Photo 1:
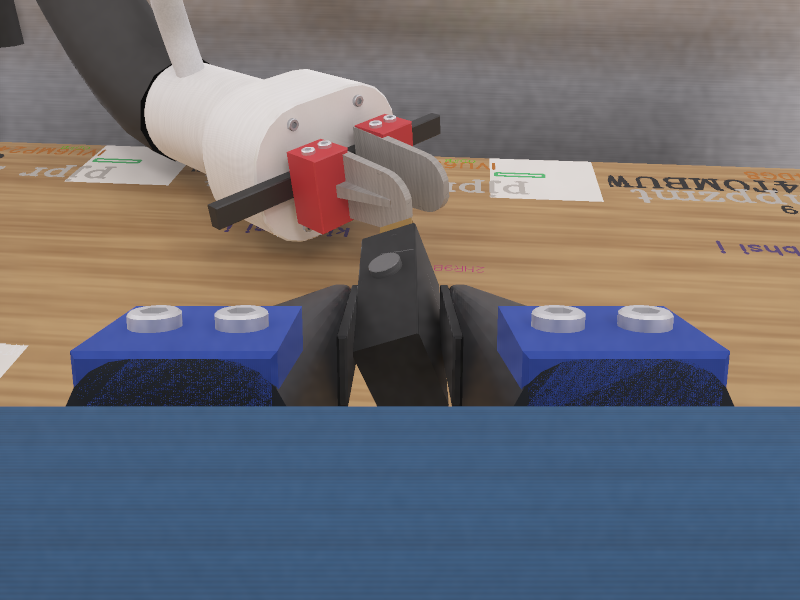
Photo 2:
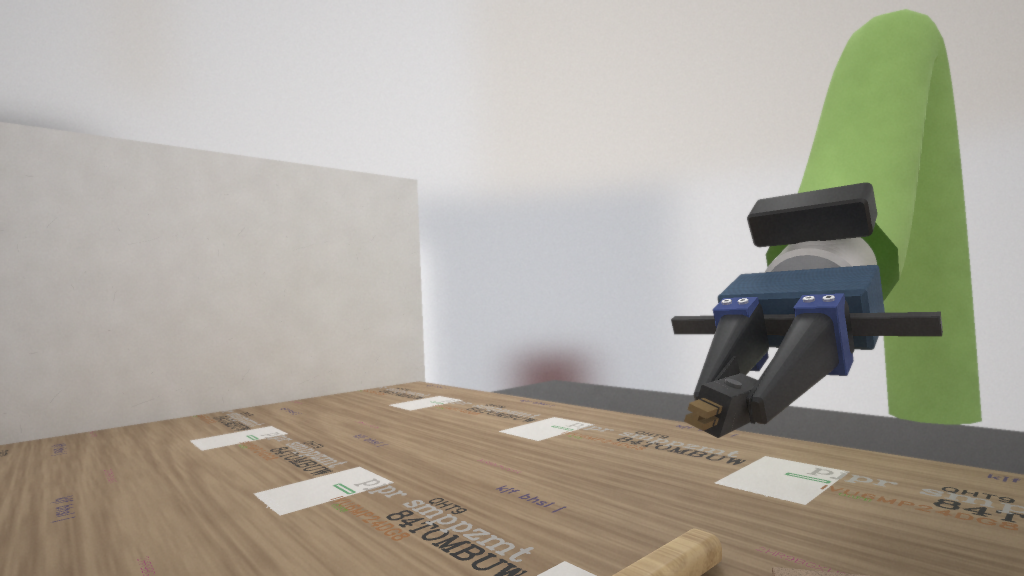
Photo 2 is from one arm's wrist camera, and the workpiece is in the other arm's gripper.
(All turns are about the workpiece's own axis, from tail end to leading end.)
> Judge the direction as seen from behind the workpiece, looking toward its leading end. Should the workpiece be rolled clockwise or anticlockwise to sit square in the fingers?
clockwise

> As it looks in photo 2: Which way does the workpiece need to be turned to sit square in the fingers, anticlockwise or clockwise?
anticlockwise

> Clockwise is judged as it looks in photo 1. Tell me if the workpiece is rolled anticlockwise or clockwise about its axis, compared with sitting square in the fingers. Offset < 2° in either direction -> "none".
anticlockwise

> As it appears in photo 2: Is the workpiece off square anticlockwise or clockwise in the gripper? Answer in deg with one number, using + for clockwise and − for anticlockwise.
+20
